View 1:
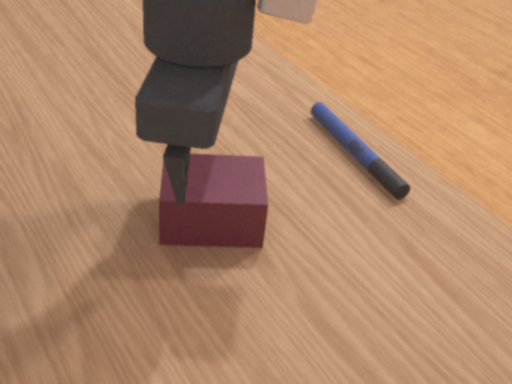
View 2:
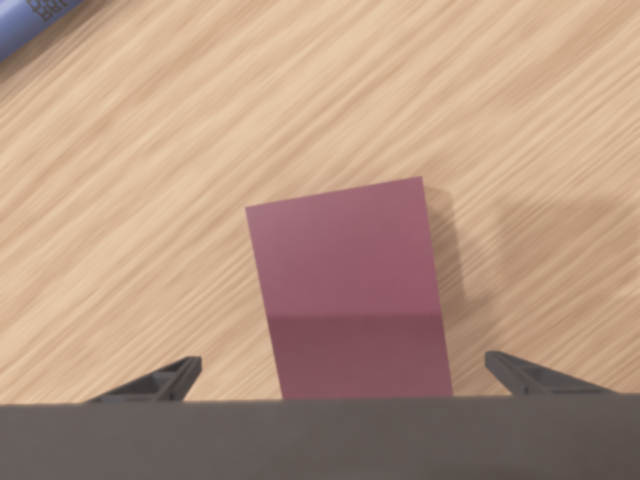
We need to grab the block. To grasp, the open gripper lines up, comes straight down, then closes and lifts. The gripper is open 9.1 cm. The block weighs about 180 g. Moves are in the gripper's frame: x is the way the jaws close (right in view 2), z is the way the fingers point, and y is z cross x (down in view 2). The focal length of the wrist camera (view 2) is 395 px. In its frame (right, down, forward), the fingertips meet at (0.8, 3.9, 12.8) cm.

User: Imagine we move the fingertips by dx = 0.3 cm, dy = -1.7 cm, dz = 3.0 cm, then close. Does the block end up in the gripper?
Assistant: Yes.

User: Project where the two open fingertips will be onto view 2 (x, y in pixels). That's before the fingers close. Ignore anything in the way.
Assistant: (230, 289) and (460, 286)
